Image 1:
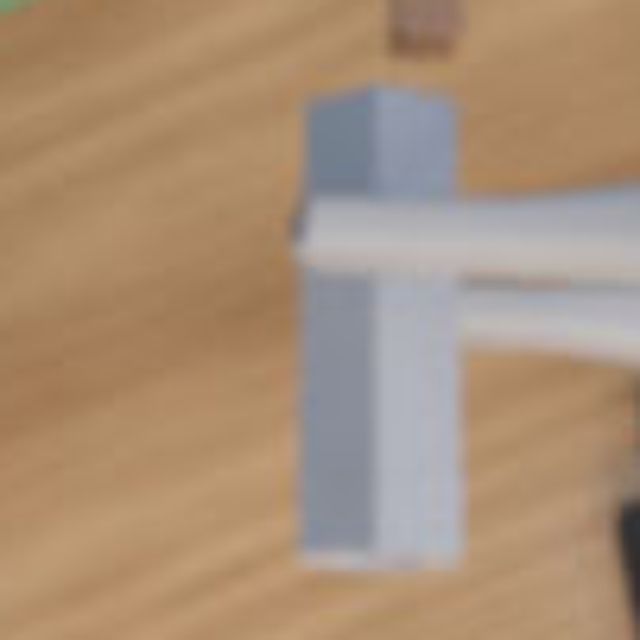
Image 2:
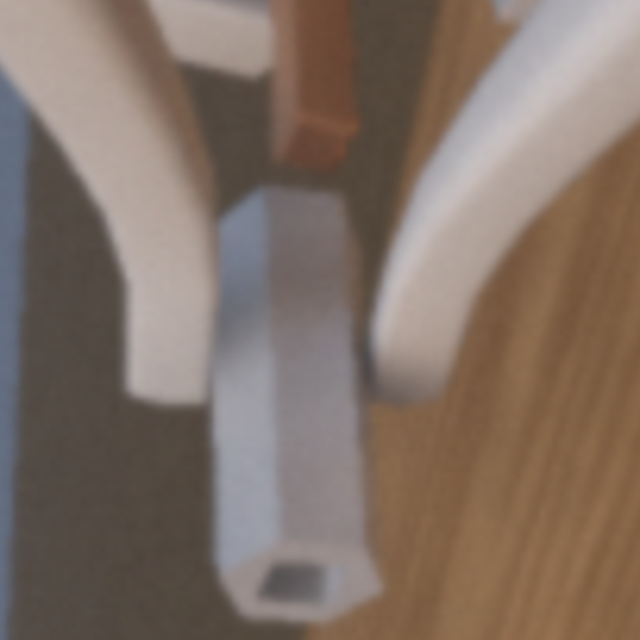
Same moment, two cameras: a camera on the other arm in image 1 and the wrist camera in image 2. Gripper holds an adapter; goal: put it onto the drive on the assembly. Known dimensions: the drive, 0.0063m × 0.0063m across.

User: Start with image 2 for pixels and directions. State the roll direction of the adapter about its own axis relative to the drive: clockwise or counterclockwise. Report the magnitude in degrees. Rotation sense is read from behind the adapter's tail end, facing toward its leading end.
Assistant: counterclockwise, 5.8°
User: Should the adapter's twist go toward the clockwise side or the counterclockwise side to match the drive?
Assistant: clockwise
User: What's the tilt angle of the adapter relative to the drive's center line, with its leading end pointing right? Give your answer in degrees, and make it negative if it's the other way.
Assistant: -1.3
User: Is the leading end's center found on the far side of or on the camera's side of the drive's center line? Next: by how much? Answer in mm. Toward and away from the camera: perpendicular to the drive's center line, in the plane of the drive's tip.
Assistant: far side, 3 mm
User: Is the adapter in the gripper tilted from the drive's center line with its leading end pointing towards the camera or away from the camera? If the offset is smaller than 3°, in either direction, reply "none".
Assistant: none
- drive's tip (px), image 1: [425, 47]
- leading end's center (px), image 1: [380, 116]
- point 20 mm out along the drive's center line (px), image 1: [428, 256]
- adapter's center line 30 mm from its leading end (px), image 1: [380, 453]
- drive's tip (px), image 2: [314, 148]
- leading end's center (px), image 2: [284, 237]
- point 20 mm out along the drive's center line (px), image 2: [319, 313]
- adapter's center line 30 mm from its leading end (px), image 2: [297, 498]
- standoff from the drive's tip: 8 mm
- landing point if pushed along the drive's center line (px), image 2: [283, 177]
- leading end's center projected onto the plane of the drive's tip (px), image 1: [380, 37]
